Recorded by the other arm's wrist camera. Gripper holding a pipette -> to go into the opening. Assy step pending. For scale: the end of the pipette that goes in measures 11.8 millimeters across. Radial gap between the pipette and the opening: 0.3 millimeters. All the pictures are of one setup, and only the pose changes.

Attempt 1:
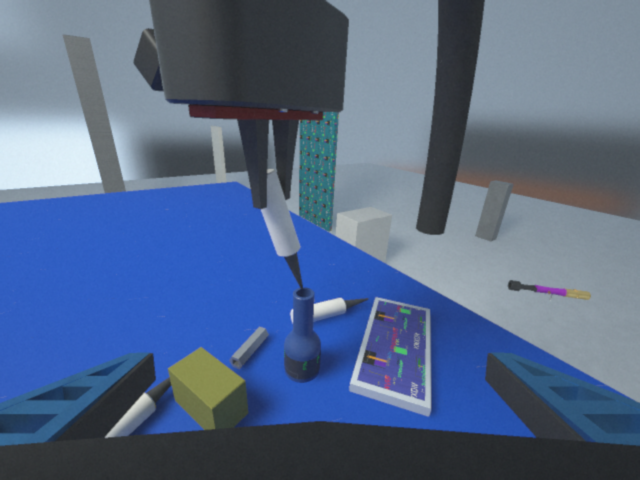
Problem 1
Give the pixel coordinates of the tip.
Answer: x=301, y=288
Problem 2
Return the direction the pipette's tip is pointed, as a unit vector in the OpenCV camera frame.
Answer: [0.25, 0.87, 0.43]

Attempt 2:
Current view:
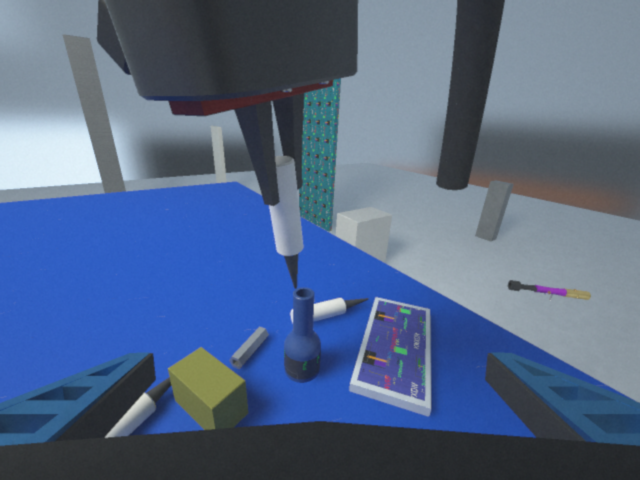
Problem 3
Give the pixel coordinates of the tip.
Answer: x=295, y=287
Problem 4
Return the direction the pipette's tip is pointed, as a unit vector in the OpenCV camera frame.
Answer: [0.06, 0.84, 0.54]

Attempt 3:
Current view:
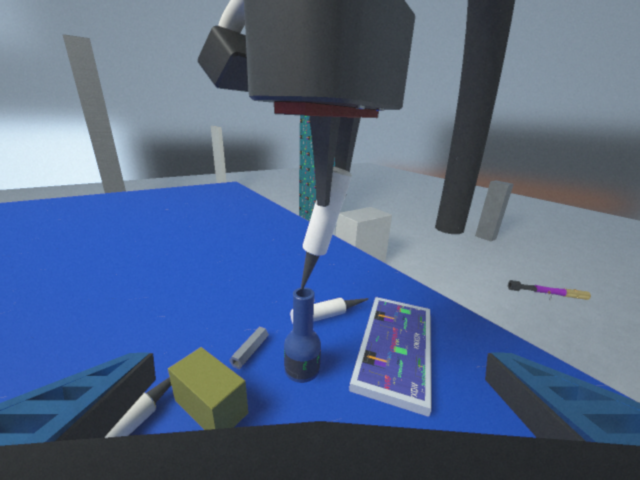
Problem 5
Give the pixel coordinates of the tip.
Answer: x=302, y=288
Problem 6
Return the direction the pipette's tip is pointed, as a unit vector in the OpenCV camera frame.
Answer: [-0.28, 0.88, 0.39]

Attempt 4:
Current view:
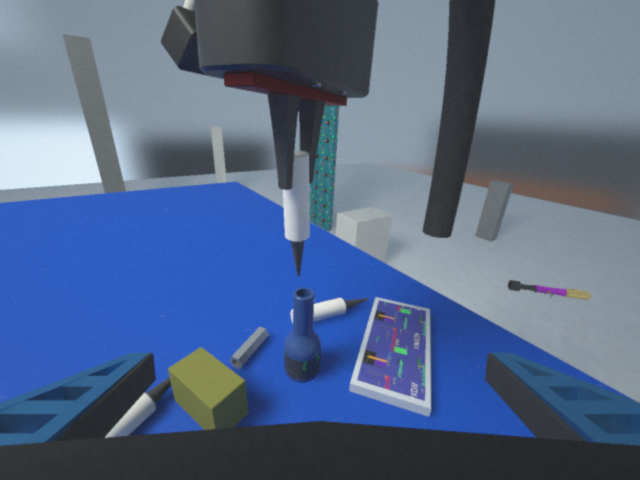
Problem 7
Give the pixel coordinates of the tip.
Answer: x=298, y=275
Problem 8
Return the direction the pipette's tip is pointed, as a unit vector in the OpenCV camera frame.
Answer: [-0.01, 0.88, 0.47]

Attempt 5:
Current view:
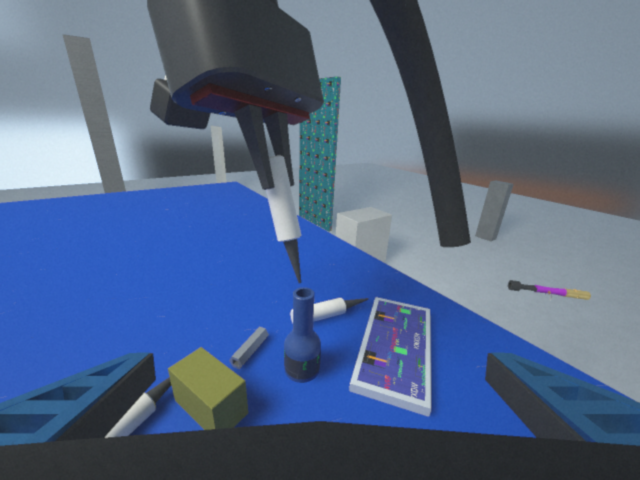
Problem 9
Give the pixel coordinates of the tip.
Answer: x=300, y=282
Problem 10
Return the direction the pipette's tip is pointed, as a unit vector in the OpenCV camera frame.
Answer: [0.21, 0.97, 0.13]

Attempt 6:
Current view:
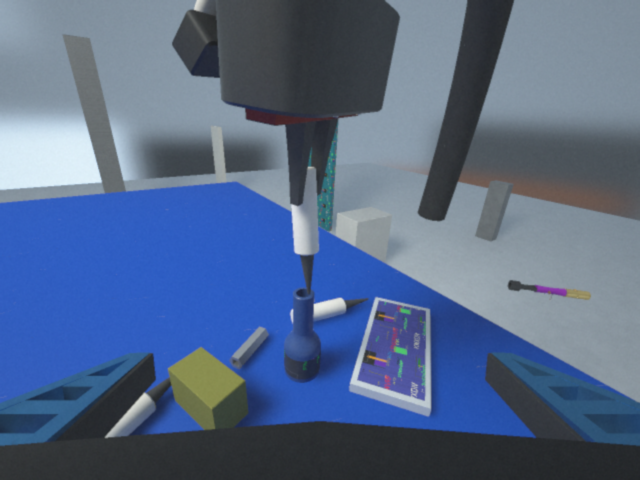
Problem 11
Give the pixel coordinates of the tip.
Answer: x=309, y=293
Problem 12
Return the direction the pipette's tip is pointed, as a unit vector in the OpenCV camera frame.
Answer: [0.04, 0.95, 0.30]

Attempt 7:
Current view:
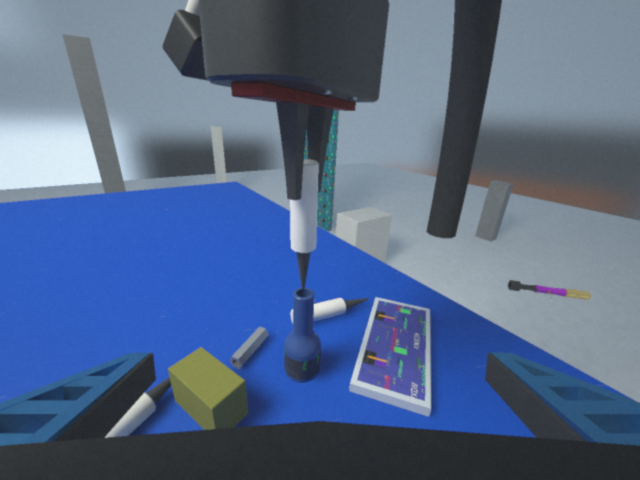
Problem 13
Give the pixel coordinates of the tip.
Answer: x=303, y=288
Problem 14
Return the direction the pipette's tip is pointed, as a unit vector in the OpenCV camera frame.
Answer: [-0.03, 0.90, 0.44]

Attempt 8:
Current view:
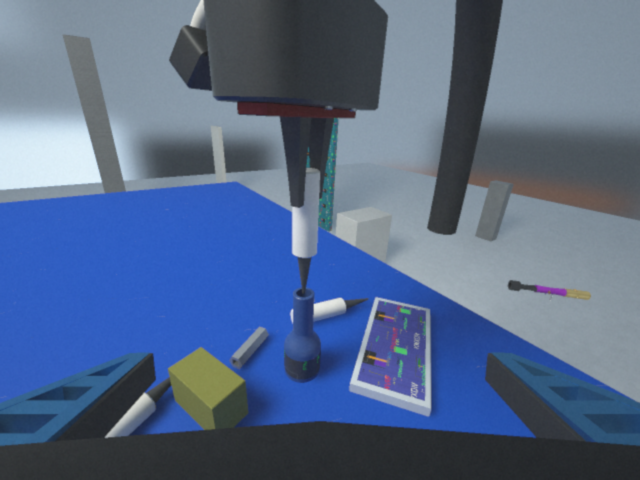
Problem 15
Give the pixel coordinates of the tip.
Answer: x=303, y=292
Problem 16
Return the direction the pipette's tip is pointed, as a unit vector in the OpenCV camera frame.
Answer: [-0.04, 0.91, 0.41]
